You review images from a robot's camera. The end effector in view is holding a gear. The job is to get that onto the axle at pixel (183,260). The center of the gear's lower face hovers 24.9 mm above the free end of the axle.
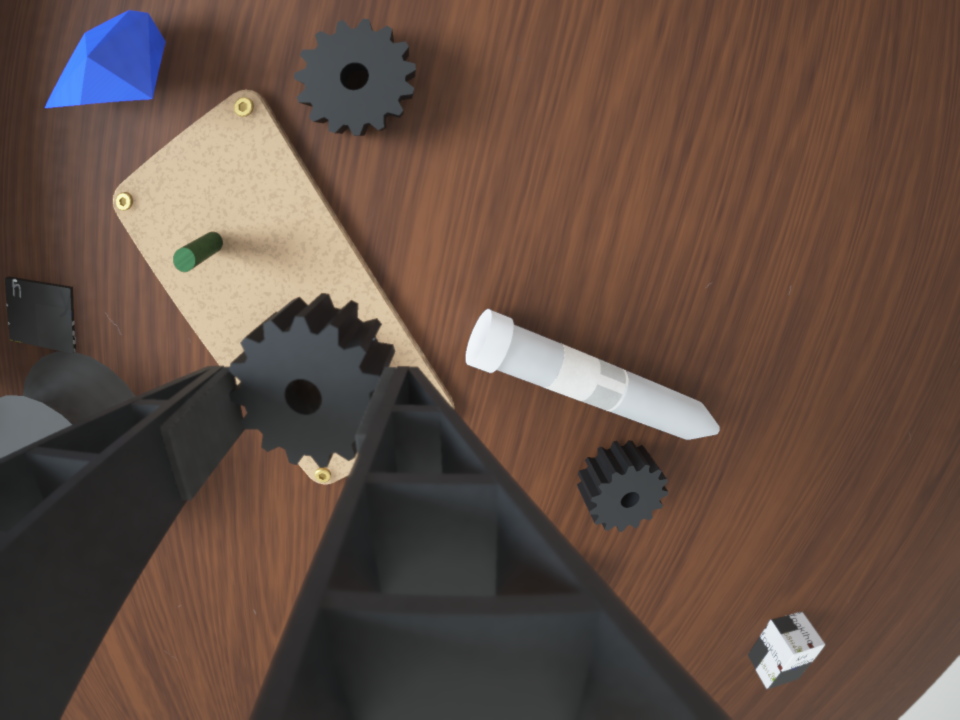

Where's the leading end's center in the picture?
(326,363)
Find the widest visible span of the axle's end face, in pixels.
25
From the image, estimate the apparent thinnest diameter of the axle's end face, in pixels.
22
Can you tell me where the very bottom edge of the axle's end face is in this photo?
(185,272)
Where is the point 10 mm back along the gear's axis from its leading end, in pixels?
(313,382)
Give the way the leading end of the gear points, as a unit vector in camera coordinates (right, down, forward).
[0.00, -0.36, 0.93]
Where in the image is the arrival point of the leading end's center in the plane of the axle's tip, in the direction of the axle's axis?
(339,324)
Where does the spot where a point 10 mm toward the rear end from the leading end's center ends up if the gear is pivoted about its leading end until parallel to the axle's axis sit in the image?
(319,384)
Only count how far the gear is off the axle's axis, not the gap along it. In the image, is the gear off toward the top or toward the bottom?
Bottom
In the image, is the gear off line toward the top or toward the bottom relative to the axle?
Toward the bottom
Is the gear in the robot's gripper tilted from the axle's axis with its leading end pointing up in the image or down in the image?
down
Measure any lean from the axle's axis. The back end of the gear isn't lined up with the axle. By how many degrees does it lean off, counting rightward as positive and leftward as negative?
-7°
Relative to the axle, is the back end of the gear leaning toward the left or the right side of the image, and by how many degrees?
Toward the left side, 7 degrees
